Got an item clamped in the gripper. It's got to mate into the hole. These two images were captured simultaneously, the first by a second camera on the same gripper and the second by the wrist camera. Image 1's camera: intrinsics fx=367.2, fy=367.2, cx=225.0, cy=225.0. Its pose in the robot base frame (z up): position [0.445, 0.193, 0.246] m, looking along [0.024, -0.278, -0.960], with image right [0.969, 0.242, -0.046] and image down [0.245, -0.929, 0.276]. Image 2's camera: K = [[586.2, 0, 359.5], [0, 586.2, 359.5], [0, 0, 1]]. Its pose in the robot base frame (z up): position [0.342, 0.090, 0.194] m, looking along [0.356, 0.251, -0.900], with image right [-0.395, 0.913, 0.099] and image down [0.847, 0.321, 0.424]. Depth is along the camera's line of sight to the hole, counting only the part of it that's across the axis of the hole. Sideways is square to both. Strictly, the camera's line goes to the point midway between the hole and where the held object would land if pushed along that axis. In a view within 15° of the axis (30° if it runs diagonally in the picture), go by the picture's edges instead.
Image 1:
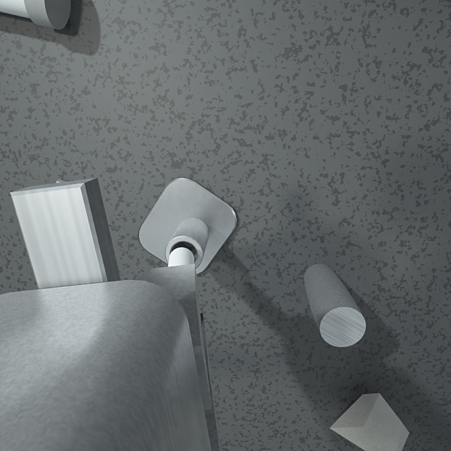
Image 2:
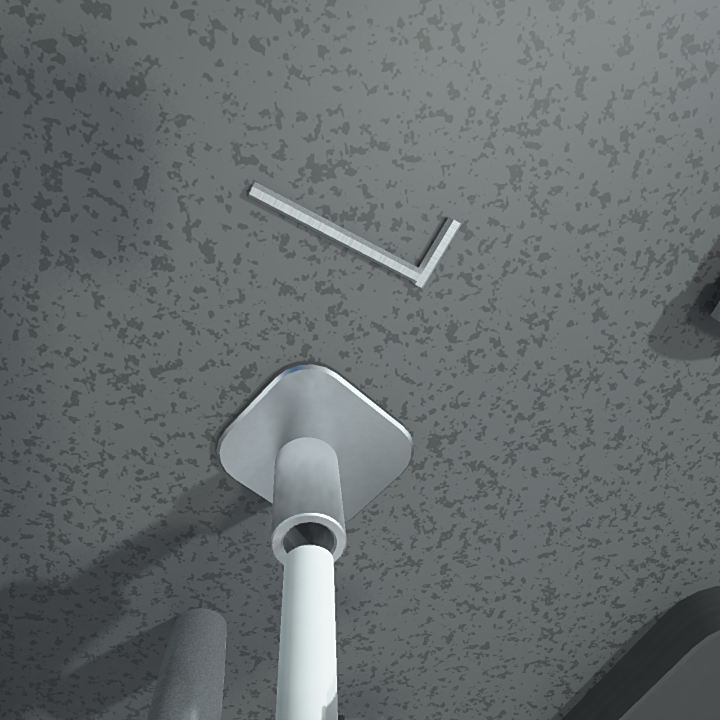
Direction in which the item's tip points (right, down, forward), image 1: [-0.10, -0.29, 0.95]
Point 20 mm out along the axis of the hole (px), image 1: [176, 271]
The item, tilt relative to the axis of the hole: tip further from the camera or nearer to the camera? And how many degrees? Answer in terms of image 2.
Nearer, 8°
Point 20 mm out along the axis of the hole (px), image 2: [310, 612]
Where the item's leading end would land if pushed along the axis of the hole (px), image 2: [308, 543]
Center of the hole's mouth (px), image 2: [308, 544]
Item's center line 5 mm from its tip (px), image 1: [181, 262]
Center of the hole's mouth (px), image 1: [183, 254]
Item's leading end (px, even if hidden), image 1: [181, 258]
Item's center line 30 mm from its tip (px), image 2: [307, 690]
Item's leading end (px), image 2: [309, 558]
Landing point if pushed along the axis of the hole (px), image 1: [183, 254]
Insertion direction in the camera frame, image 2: [-0.10, -0.42, 0.90]
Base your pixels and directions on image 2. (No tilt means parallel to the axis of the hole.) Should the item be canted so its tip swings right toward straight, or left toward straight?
Left
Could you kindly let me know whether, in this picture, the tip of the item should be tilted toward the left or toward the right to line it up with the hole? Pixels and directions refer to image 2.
The tip should be tilted toward the left.
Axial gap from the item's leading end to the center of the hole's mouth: 4.8 mm
